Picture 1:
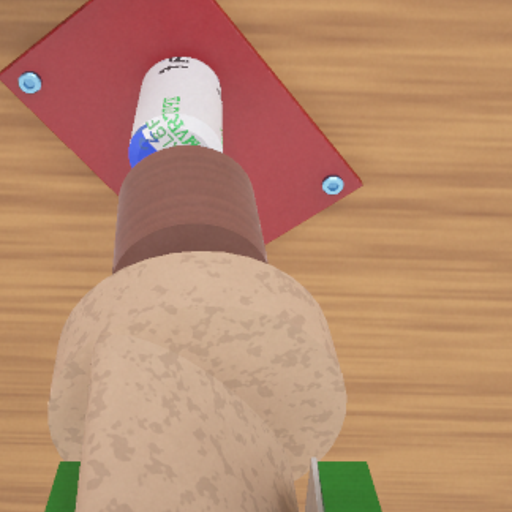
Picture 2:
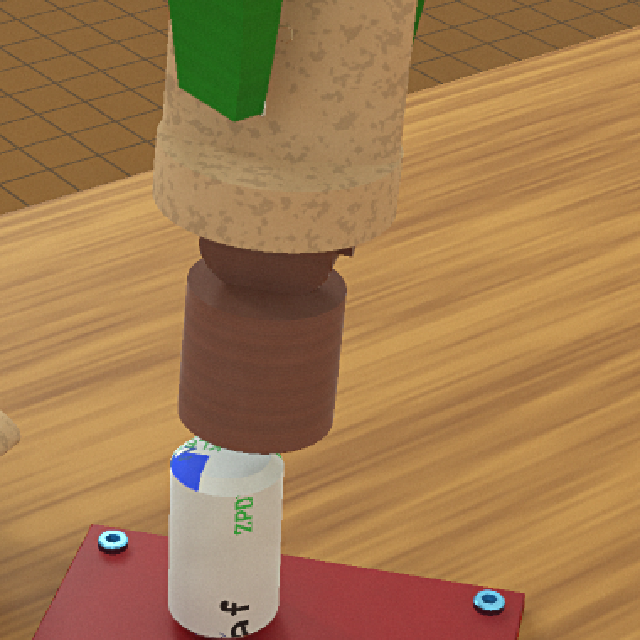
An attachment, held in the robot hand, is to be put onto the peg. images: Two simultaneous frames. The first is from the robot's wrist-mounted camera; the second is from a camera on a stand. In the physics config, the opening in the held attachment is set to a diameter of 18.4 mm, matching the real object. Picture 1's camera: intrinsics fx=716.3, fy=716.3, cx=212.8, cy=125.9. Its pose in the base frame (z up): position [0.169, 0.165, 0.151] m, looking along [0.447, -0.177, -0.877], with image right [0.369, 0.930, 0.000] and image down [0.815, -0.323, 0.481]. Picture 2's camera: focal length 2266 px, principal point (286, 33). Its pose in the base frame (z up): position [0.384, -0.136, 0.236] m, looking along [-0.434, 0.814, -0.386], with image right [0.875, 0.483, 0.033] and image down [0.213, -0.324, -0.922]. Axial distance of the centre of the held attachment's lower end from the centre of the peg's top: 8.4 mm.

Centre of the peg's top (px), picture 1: (175, 160)
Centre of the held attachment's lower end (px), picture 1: (186, 202)
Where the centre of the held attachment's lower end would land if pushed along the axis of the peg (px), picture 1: (188, 177)
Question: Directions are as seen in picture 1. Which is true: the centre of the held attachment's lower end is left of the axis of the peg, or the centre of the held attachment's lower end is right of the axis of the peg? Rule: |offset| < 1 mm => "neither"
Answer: Right
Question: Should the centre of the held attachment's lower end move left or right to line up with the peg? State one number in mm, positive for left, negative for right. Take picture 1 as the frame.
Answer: 2.7
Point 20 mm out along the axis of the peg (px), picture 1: (169, 223)
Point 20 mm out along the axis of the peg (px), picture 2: (230, 344)
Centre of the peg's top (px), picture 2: (227, 453)
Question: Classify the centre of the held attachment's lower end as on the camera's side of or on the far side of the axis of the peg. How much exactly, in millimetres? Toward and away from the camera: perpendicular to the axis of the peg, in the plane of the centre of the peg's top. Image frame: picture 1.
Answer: Far side, 3.6 mm
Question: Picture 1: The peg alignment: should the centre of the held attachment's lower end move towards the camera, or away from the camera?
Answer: Towards
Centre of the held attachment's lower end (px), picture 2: (255, 414)
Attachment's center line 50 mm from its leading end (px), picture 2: (281, 122)
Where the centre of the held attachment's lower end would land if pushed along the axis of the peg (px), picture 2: (253, 459)
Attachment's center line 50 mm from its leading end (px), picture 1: (200, 438)
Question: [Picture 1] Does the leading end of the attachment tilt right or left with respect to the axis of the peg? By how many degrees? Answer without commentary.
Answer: Left, 4°
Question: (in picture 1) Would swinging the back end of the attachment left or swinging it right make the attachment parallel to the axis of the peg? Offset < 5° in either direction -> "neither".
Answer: neither
